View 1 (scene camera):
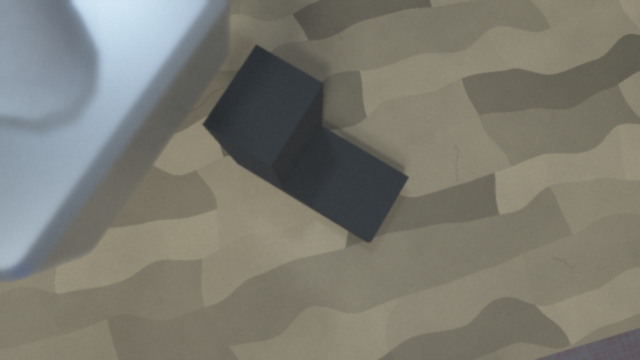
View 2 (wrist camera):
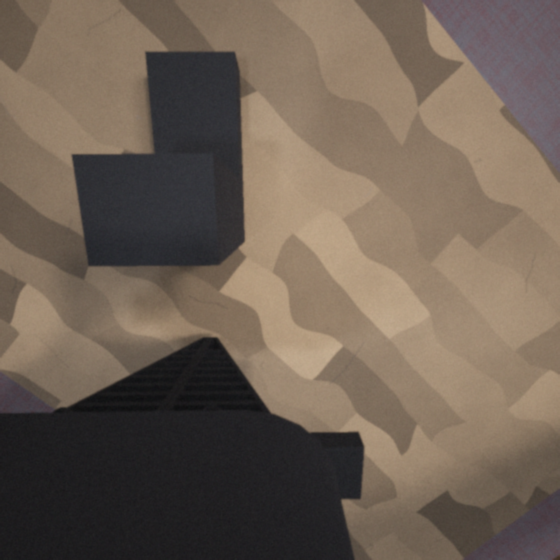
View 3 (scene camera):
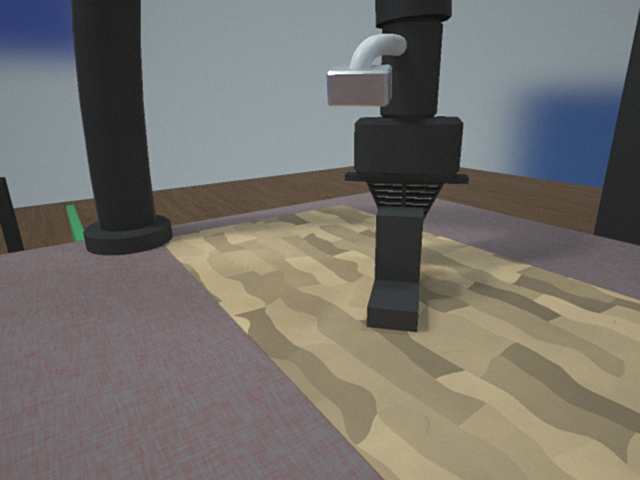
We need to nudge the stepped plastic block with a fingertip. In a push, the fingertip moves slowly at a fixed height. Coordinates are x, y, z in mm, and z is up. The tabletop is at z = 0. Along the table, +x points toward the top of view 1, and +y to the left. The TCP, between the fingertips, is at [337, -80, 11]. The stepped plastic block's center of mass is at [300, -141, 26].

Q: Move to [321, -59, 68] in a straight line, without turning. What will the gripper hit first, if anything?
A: Nothing
